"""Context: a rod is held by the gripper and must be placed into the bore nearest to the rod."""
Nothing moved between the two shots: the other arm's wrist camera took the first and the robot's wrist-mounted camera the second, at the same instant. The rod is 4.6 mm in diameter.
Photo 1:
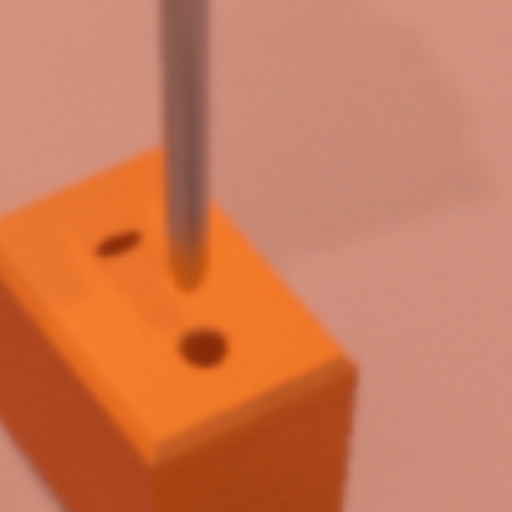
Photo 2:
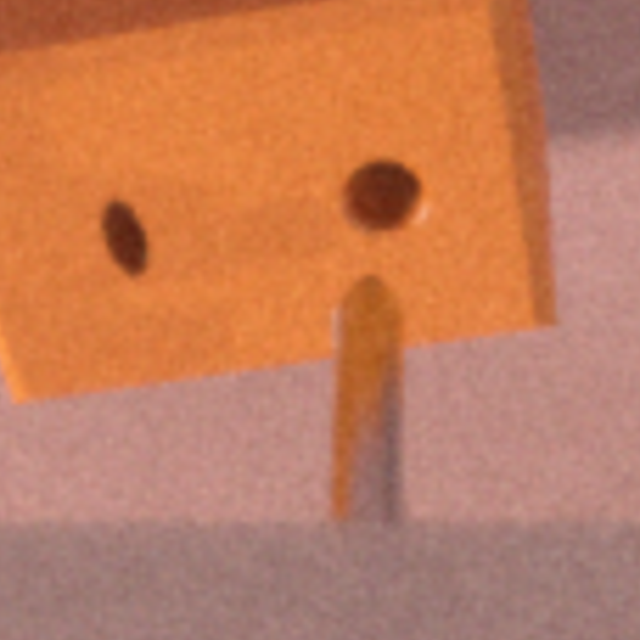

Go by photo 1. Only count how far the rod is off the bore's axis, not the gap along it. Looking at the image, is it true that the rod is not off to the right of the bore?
Yes
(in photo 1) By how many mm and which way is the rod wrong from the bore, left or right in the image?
2 mm left
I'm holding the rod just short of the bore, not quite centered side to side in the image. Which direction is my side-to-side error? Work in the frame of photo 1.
Leftward.
